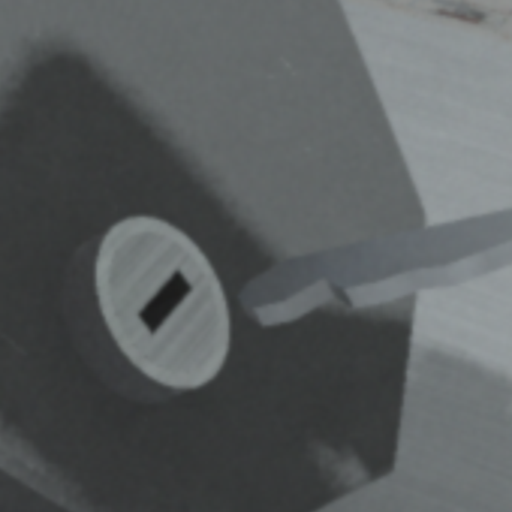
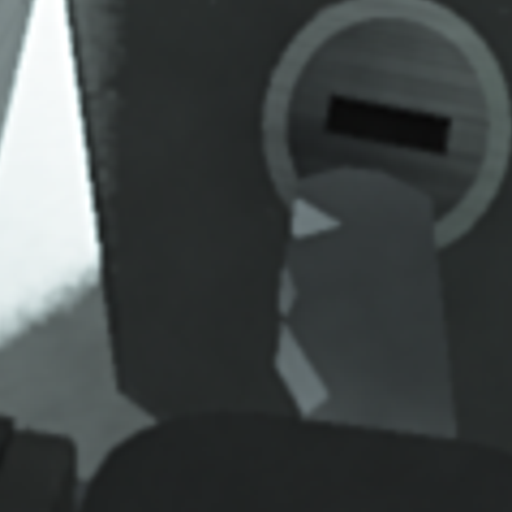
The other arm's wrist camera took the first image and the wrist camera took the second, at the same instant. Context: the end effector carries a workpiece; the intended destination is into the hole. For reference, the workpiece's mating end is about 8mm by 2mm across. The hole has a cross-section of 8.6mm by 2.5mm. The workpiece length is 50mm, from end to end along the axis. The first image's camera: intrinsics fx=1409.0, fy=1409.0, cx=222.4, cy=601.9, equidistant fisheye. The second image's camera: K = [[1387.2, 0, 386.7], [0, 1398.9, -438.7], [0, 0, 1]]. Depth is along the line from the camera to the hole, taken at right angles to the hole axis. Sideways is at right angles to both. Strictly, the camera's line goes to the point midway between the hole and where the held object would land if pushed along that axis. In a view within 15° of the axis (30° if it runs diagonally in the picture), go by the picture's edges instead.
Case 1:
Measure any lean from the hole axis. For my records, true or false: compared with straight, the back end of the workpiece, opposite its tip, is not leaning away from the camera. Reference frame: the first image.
False

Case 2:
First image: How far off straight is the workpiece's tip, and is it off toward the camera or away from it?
2.4°, toward the camera

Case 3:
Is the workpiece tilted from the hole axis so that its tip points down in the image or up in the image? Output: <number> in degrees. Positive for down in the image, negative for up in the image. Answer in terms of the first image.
-9.3
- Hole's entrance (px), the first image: (165, 301)
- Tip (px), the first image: (247, 298)
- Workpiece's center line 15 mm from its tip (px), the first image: (392, 266)
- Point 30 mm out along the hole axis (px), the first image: (421, 183)
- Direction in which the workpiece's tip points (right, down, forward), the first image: [-0.79, 0.06, 0.60]
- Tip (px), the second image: (362, 186)
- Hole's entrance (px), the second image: (387, 124)
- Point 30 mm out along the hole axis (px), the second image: (416, 211)
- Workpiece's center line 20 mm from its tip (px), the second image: (358, 337)
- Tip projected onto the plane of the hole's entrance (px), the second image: (358, 161)
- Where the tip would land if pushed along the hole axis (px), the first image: (174, 331)
